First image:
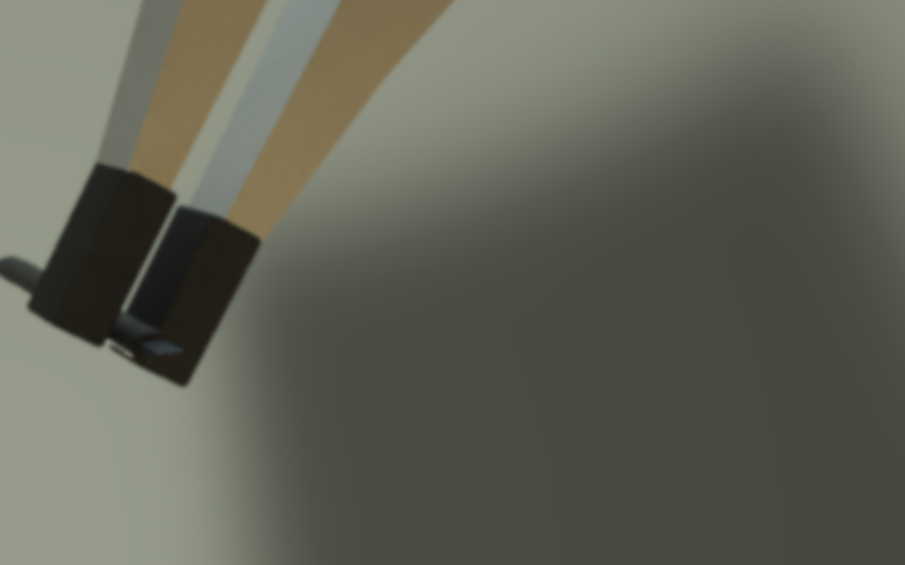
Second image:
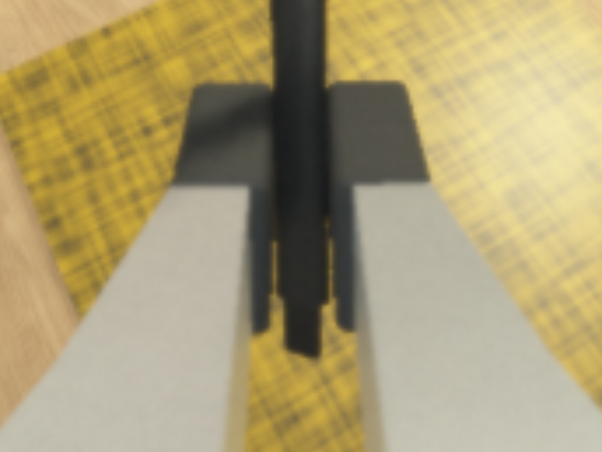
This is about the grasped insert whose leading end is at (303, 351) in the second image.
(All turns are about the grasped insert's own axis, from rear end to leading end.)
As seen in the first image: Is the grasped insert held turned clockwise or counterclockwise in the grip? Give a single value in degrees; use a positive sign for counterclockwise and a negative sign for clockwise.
+30
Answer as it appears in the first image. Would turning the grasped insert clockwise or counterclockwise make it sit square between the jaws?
Clockwise
